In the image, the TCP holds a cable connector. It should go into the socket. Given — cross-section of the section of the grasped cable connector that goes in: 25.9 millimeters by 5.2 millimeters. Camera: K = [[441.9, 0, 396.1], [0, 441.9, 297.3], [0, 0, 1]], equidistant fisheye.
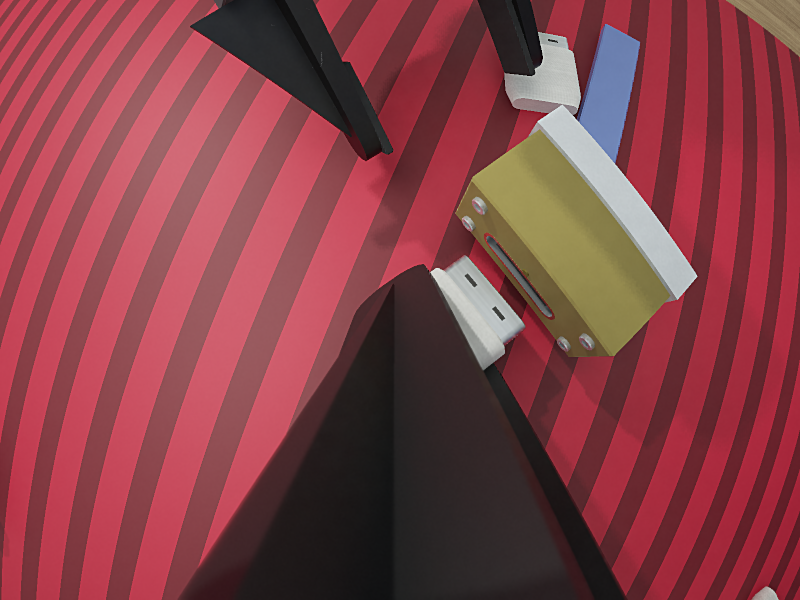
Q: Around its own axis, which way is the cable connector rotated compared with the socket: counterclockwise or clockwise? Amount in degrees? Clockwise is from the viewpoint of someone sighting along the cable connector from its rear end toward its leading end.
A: counterclockwise, 12 degrees
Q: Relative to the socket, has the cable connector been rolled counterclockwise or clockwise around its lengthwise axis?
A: counterclockwise
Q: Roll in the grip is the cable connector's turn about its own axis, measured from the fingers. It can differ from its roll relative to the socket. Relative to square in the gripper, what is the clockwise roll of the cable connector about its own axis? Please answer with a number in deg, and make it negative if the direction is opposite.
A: -30
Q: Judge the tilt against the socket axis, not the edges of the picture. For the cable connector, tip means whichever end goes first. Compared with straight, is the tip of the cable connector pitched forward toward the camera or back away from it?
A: The tip is pitched back away from the camera.
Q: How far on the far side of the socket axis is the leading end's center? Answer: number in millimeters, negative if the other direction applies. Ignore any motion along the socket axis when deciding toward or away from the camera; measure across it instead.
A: 5.4
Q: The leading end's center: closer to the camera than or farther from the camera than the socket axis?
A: farther
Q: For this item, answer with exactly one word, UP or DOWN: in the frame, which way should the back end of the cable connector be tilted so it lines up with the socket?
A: DOWN
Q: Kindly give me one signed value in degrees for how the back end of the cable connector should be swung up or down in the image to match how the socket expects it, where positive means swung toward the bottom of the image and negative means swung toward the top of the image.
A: +2°
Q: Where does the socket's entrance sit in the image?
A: [519, 276]
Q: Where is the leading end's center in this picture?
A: [494, 291]
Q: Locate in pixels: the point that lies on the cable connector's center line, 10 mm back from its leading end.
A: [465, 313]
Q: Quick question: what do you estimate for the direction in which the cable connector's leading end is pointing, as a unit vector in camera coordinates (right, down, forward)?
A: [0.81, -0.58, 0.12]
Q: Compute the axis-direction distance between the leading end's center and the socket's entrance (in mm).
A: 6.3 mm
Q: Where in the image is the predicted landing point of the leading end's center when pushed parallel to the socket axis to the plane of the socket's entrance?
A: [511, 277]
